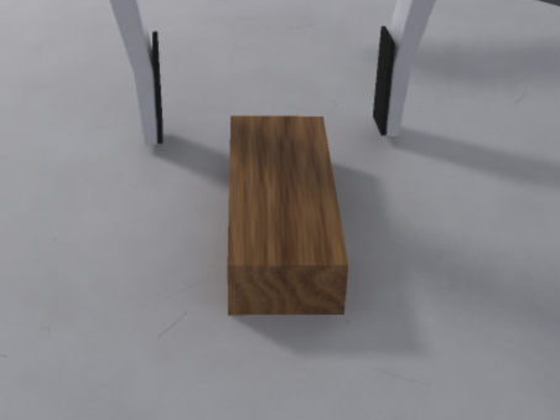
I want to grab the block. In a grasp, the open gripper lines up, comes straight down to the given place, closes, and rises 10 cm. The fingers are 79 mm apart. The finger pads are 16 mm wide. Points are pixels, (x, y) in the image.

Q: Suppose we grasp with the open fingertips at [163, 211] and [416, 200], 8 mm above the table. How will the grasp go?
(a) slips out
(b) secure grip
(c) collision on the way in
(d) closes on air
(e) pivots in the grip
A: b
